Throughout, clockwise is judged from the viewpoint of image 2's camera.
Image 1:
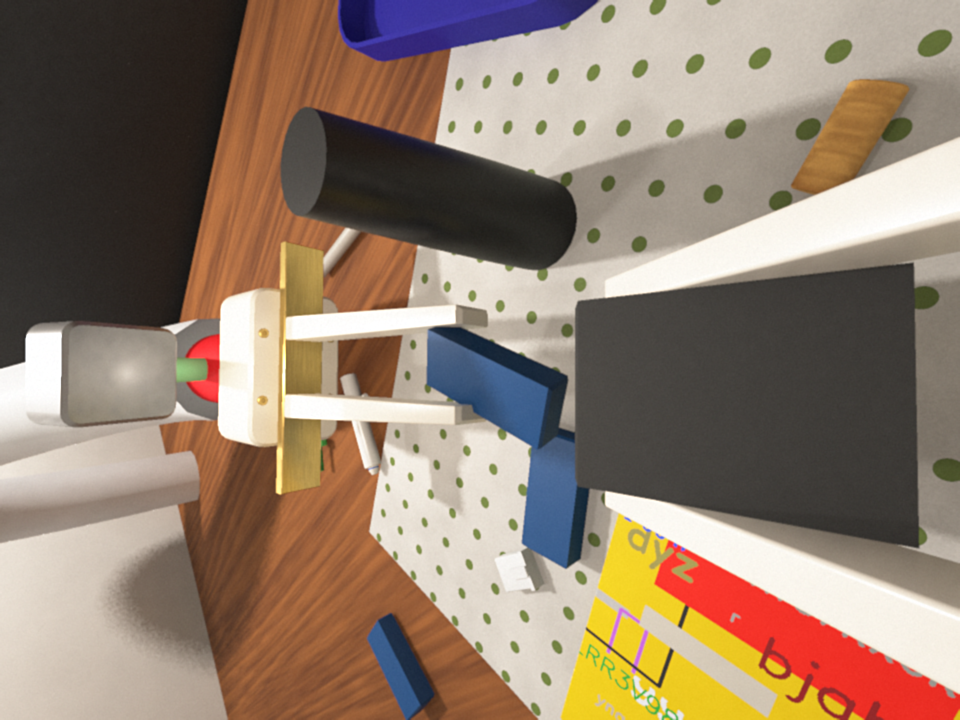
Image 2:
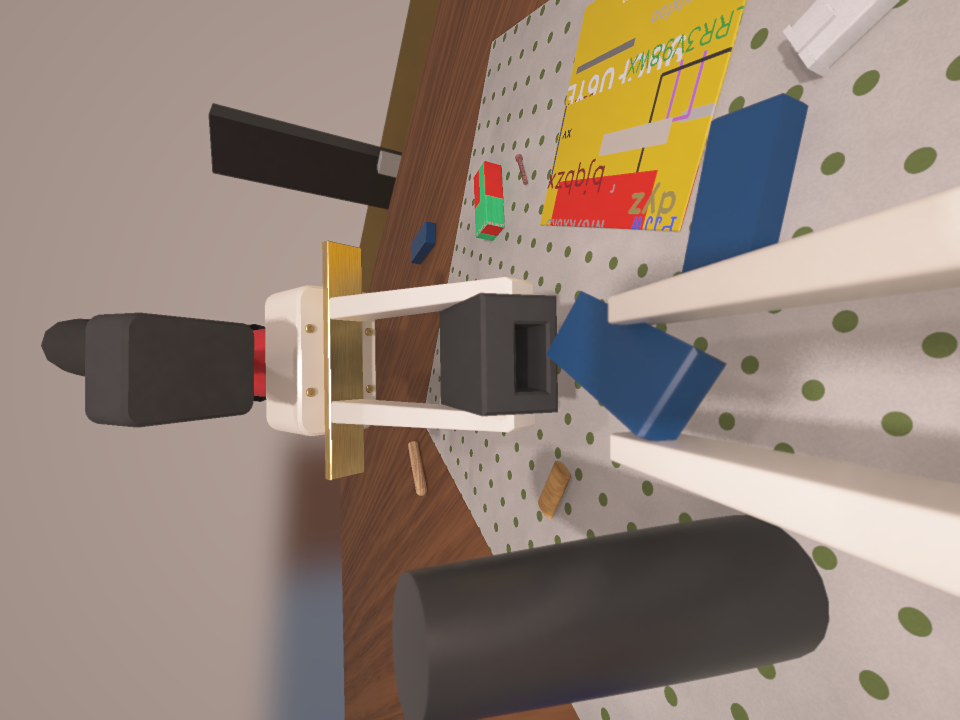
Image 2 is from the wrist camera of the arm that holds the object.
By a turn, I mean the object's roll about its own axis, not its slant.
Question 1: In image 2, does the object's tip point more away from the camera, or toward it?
away
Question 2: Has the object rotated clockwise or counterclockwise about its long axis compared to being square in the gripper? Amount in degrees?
clockwise, 22 deg
